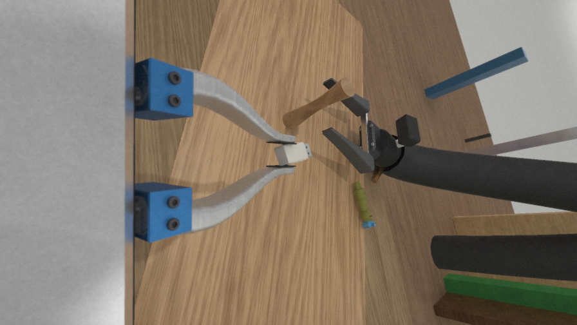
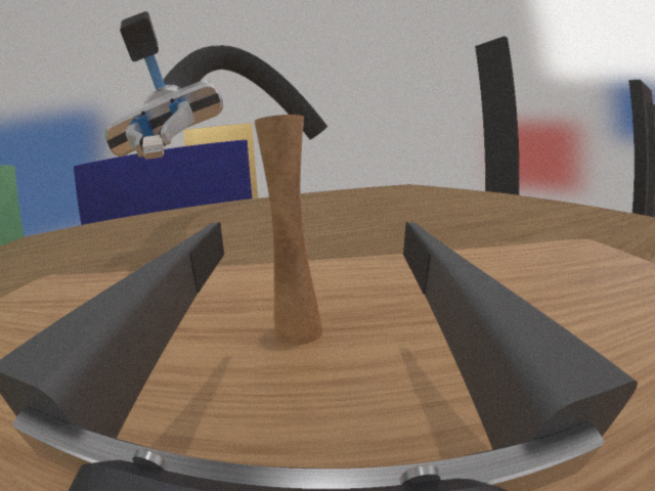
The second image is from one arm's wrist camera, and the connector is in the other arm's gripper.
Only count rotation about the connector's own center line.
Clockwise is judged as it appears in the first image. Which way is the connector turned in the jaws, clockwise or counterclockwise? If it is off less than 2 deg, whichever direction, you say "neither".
counterclockwise
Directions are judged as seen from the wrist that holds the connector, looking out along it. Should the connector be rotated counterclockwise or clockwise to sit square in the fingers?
clockwise
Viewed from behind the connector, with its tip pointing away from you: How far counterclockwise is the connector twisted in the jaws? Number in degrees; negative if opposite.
18
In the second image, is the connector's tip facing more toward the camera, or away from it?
toward
